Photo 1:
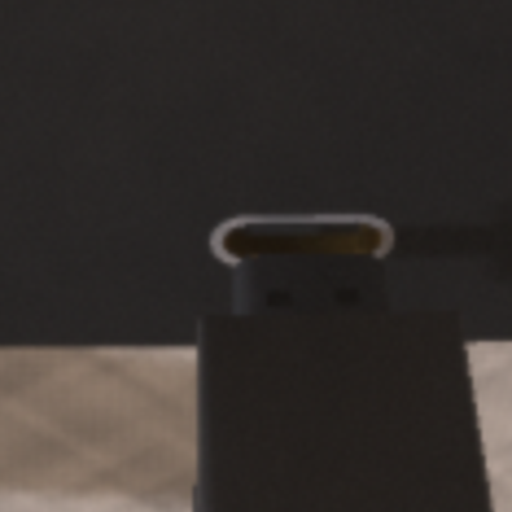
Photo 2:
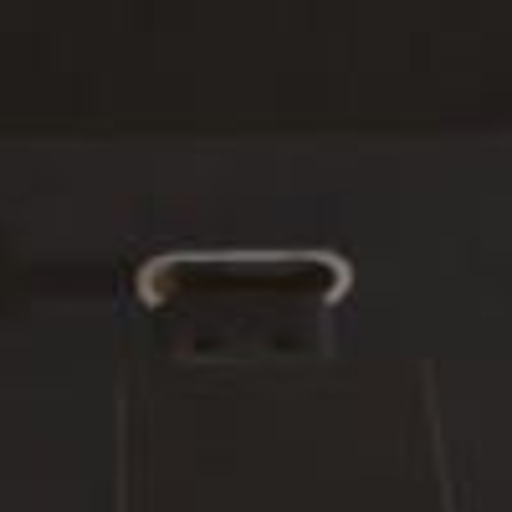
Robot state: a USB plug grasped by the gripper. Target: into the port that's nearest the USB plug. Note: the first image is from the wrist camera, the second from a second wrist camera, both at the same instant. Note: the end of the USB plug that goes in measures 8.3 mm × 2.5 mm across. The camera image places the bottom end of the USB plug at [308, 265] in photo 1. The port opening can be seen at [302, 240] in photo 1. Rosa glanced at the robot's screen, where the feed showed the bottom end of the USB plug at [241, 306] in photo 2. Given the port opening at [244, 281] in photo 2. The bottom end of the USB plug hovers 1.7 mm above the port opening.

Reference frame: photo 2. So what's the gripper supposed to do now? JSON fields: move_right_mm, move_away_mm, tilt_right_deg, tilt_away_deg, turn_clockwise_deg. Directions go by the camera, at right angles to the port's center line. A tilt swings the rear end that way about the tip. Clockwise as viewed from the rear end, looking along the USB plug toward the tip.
{"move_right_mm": 0.2, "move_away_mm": 0.2, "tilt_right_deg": 0, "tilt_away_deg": 0, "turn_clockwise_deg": 0}
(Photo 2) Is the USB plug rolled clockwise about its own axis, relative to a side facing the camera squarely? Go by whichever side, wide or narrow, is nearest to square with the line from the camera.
Yes
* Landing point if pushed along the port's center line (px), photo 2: [239, 279]
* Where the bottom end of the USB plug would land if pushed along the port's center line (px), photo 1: [307, 242]
